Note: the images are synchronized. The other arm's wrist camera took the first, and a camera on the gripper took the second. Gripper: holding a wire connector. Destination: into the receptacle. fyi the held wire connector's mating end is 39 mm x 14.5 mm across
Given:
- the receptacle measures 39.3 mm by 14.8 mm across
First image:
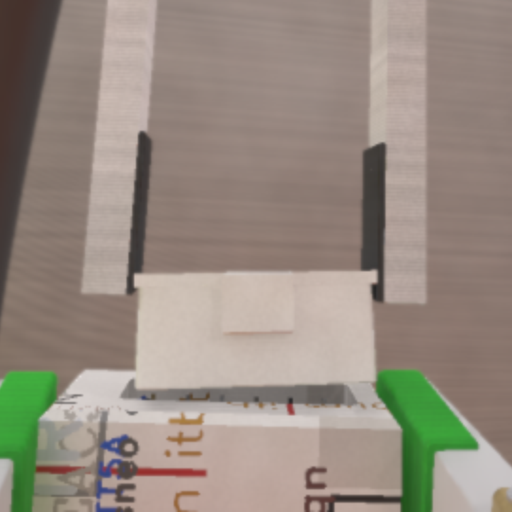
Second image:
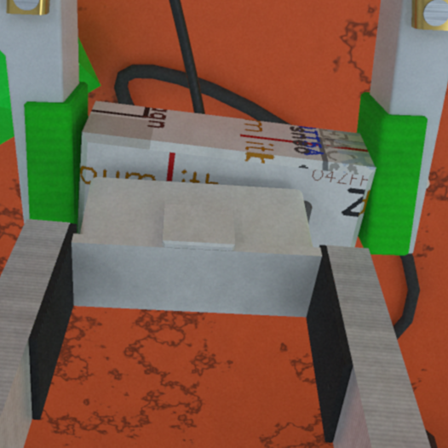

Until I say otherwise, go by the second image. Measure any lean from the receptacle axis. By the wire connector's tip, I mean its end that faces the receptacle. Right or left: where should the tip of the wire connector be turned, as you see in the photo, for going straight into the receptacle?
right
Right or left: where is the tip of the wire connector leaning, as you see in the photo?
left
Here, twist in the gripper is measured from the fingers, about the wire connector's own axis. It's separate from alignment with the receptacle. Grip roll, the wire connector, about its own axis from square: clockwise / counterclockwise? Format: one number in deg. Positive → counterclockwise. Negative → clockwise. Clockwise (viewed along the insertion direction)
0
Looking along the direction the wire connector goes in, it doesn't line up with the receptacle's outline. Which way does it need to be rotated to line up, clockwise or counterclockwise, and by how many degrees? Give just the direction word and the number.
clockwise 2
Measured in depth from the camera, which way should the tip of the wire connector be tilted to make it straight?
Away from the camera
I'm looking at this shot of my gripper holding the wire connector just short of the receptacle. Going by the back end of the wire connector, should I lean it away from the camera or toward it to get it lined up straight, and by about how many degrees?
Toward the camera, 9°
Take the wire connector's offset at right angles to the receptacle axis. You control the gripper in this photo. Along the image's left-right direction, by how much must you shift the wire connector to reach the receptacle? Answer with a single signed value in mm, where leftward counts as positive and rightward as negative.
-2.3 mm
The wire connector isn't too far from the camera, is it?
No, it isn't.
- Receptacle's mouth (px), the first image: [239, 391]
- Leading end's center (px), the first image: [255, 383]
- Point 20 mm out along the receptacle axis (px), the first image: [245, 270]
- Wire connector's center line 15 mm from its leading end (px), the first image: [255, 290]
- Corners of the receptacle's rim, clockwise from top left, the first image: [131, 377], [347, 384], [359, 405], [118, 398]
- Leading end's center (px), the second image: [195, 212]
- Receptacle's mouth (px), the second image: [206, 222]
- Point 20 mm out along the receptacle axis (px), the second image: [203, 288]
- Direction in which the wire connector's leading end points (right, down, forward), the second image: [-0.02, -0.58, 0.82]
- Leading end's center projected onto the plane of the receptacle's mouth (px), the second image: [195, 206]
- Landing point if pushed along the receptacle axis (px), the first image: [254, 396]
